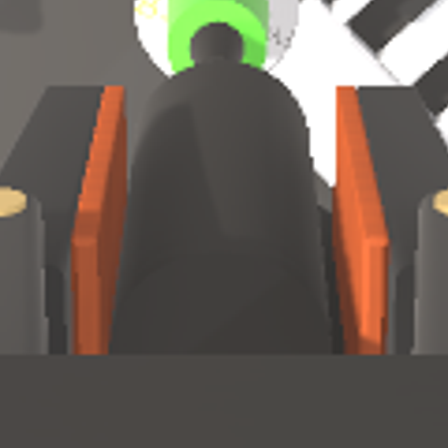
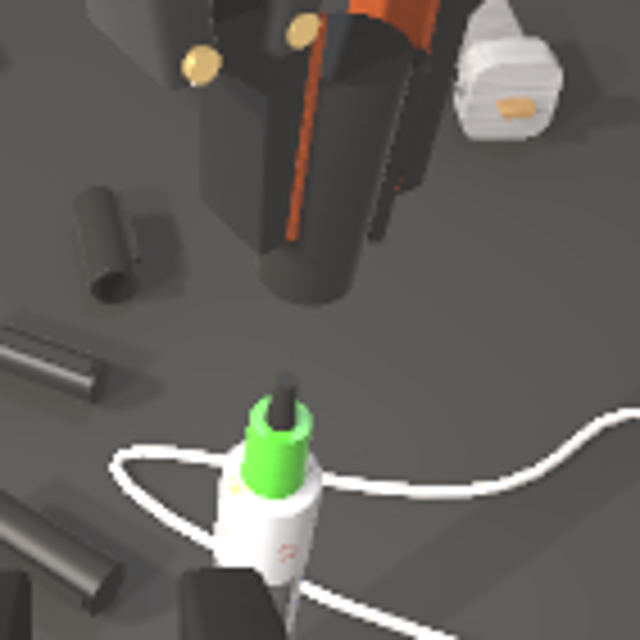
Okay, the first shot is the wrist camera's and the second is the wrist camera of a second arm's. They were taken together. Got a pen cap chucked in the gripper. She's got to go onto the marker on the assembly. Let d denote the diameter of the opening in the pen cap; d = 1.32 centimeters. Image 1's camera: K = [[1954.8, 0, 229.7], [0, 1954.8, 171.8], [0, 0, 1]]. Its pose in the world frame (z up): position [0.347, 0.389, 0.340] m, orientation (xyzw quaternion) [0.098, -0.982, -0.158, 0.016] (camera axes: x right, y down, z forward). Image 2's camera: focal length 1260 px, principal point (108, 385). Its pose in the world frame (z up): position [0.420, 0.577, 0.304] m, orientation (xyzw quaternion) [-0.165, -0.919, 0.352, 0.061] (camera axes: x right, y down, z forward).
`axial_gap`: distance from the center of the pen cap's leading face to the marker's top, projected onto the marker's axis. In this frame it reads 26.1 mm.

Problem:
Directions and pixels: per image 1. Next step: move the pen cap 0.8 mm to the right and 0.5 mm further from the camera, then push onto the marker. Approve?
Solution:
No. That move goes the wrong way. Swing the pen cap's tail end 4 degrees nearer to the camera, pivoting on its leading end. Shift the pen cap 0.8 mm to the left and 0.5 mm further from the camera. Then push it straight on.
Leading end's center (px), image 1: (222, 142)
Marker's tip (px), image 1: (216, 74)
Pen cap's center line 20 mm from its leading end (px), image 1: (221, 226)
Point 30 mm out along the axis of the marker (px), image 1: (214, 159)
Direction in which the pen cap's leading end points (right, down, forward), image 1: [0.00, -0.37, 0.93]
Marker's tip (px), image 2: (287, 379)
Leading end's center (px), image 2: (305, 269)
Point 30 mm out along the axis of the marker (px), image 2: (306, 255)
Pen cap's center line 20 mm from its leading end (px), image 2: (325, 178)
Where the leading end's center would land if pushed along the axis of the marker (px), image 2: (289, 376)
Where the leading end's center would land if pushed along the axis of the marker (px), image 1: (223, 69)

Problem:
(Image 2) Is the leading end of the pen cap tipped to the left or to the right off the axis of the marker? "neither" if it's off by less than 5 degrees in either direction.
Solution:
neither
